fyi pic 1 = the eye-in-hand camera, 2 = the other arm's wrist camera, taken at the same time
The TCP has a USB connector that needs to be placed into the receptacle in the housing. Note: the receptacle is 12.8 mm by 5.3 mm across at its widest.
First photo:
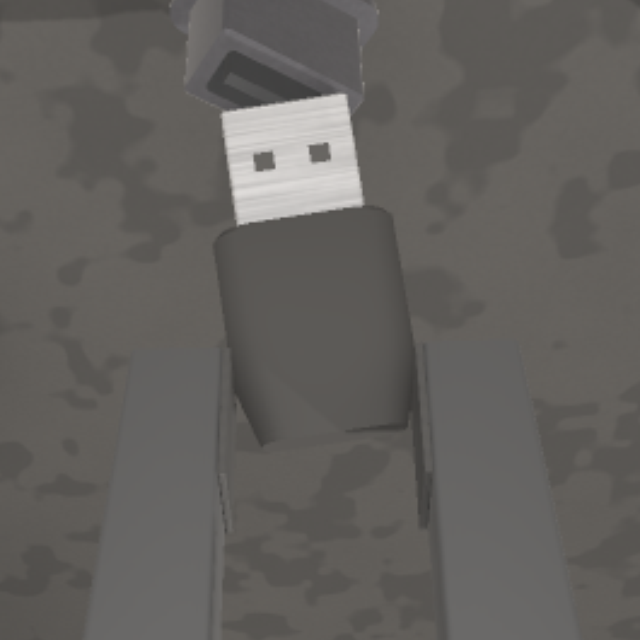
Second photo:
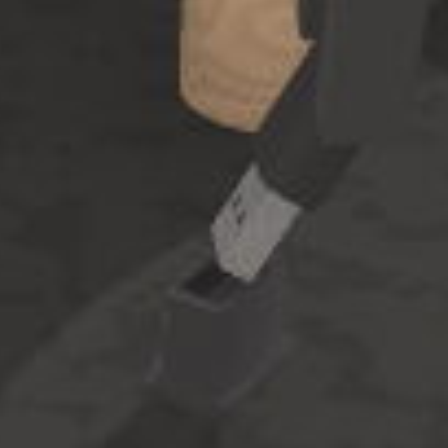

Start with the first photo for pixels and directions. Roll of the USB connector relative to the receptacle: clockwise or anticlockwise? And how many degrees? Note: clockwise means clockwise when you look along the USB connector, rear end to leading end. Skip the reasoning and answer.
anticlockwise, 33.7°

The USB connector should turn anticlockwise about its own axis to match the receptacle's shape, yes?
no

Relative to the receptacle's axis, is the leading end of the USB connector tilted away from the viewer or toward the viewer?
toward

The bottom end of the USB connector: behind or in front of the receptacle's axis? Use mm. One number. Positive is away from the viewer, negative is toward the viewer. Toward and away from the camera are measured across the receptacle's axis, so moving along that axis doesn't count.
0.3

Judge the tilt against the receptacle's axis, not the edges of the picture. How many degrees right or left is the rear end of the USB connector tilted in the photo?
8.1° right.

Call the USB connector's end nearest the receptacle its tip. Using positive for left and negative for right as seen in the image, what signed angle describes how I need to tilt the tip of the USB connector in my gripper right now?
-8.1°

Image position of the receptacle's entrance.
(274, 96)

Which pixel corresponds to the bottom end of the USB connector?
(283, 110)

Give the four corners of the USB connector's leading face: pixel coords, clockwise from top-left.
(220, 110), (346, 91), (343, 110), (222, 129)

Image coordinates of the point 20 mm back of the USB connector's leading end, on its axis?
(314, 309)

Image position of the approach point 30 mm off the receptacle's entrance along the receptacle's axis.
(274, 321)

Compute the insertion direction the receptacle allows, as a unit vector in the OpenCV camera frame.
[0.04, -0.79, 0.61]

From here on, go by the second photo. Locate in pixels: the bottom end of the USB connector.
(229, 255)

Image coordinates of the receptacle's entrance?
(226, 271)

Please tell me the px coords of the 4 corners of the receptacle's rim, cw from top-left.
(180, 287), (234, 242), (270, 256), (218, 301)

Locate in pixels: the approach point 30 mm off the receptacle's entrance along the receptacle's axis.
(242, 48)

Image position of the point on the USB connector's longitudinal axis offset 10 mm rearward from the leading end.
(273, 189)

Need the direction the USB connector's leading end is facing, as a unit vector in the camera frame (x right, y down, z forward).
[-0.50, 0.79, 0.35]

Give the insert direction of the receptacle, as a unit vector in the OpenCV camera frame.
[-0.03, 0.84, 0.54]

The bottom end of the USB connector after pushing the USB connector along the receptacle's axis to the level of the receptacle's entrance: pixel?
(229, 267)

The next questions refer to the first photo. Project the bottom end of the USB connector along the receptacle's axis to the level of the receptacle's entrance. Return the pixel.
(283, 99)

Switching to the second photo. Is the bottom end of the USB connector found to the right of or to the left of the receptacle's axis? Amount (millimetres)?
right, 0.3 mm

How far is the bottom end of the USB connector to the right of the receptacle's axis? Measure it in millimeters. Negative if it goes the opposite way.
0.3
